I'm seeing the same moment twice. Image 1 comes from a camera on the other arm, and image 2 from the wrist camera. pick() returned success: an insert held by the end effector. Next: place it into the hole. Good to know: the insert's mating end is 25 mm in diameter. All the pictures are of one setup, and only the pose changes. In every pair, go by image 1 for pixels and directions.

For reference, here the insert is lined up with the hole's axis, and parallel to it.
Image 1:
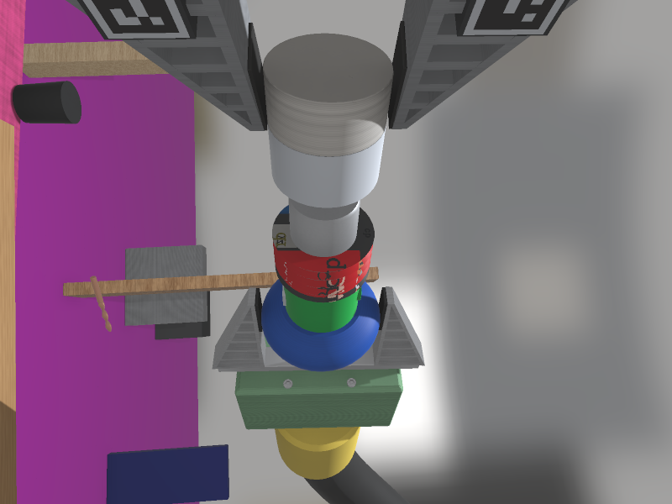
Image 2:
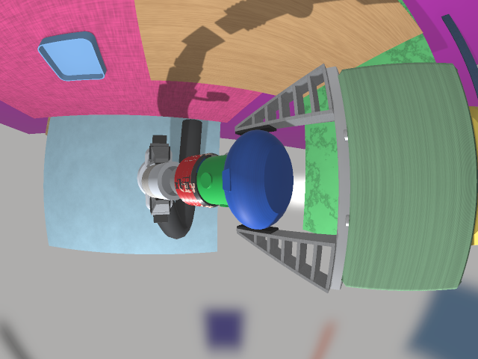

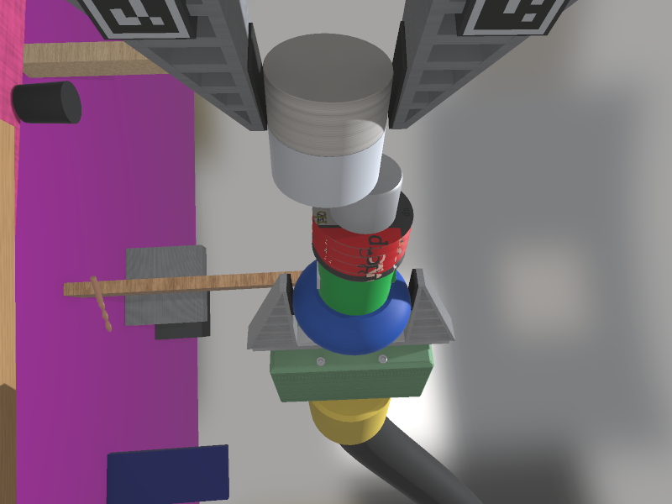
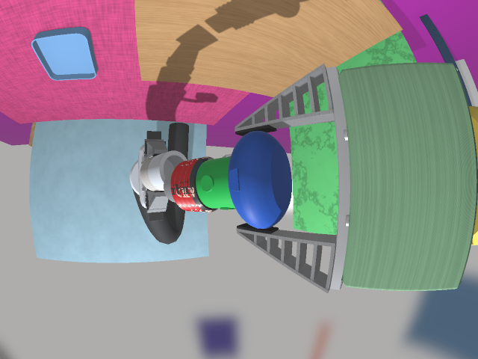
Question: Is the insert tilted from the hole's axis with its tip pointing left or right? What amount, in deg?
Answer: 0 degrees

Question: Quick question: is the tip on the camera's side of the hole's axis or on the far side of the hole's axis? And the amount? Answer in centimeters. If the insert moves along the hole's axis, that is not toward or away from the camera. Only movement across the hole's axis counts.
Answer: 0.87 cm to the far side

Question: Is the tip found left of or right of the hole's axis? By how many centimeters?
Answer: 1.43 cm right

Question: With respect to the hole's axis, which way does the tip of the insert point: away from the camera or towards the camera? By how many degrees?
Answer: 2 degrees away

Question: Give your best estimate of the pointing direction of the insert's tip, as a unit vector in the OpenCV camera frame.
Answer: [0.05, -0.65, -0.76]

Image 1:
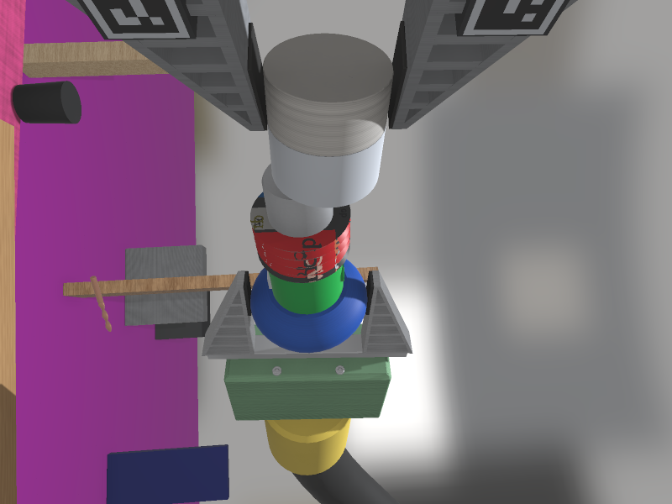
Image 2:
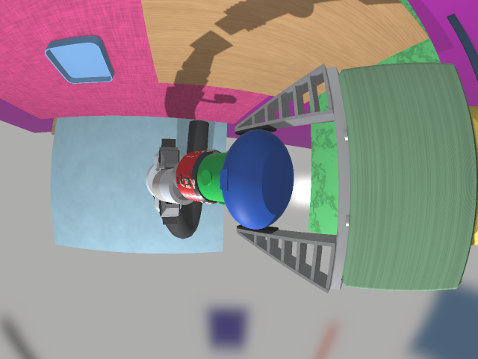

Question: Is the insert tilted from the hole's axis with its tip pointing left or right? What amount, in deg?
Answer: 3 degrees left

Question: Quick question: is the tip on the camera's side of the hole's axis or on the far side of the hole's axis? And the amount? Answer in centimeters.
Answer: 0.79 cm to the far side

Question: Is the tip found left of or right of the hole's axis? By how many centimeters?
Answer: 0.97 cm left

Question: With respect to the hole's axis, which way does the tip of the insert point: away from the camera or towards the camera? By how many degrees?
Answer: 0 degrees

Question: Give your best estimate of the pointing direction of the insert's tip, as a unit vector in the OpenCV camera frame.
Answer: [-0.01, -0.62, -0.78]

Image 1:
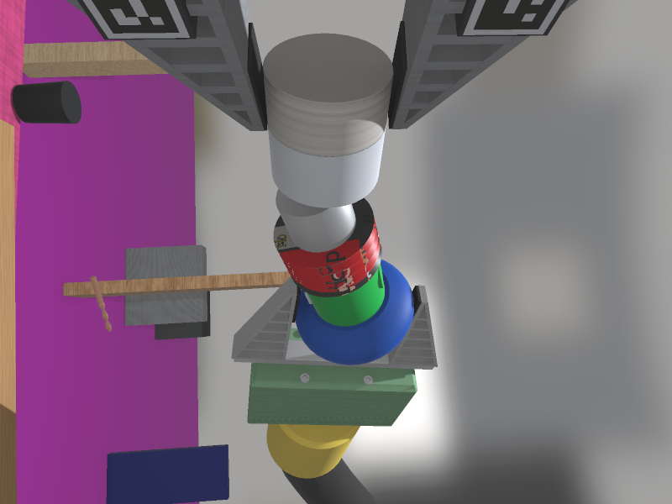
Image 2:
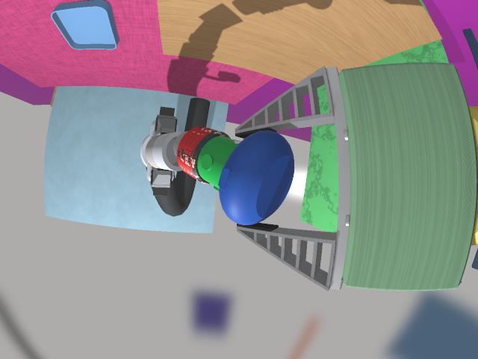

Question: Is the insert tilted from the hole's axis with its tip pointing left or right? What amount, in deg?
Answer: 15 degrees left

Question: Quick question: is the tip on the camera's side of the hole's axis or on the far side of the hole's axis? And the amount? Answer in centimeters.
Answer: 0.01 cm to the camera's side

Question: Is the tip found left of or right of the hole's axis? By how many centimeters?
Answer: 0.52 cm left

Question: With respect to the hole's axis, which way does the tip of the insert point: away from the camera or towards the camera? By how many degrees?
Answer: 1 degree towards

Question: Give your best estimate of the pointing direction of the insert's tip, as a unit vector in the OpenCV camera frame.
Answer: [-0.22, -0.60, -0.77]
